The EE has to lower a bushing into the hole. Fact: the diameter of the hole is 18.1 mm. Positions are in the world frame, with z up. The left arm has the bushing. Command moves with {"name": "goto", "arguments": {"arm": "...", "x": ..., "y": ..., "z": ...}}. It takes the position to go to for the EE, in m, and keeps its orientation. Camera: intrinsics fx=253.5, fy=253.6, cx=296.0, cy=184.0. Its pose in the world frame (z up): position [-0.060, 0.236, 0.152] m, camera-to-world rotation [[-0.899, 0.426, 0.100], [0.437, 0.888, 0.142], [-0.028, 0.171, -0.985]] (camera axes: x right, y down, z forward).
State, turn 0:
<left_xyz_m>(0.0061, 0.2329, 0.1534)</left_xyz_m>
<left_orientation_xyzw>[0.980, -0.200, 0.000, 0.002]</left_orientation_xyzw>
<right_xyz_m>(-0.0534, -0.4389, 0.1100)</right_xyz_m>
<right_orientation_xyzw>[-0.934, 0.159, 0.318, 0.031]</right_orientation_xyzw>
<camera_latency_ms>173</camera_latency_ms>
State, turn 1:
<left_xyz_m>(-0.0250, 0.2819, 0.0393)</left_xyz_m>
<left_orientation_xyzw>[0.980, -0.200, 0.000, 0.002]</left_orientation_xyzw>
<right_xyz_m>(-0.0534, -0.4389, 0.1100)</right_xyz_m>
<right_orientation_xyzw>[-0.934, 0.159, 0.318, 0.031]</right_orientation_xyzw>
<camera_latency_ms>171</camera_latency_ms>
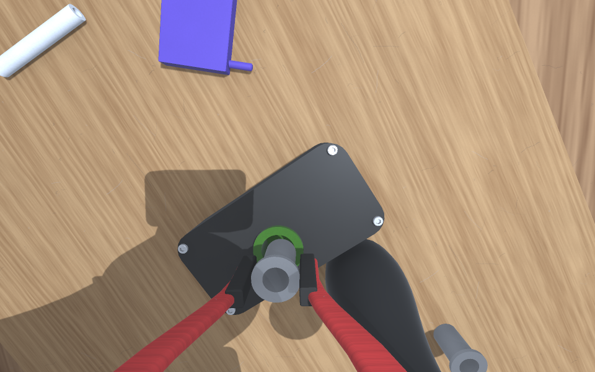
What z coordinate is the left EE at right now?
0.0393

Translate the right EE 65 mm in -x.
{"name": "goto", "arguments": {"arm": "right", "x": -0.1184, "y": -0.4389, "z": 0.1100}}

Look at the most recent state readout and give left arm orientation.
[0.980, -0.200, 0.000, 0.002]
